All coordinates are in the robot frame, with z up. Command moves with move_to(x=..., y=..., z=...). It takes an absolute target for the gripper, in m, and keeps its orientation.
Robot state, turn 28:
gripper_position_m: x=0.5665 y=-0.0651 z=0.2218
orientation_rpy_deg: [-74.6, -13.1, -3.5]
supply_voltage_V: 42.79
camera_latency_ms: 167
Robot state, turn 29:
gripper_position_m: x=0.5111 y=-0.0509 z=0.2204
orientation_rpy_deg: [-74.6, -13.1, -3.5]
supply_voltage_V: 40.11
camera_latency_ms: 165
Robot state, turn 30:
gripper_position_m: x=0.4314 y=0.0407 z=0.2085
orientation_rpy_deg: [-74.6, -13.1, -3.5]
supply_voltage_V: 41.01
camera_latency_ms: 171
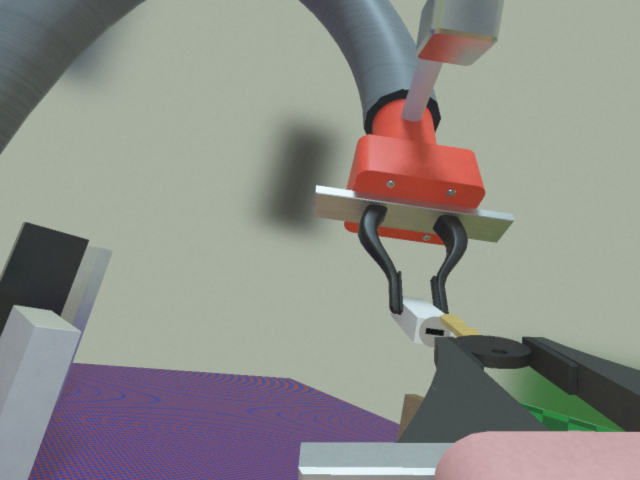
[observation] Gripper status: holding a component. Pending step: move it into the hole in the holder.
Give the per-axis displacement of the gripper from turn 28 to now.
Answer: x=-0.1351 y=0.1058 z=-0.0133
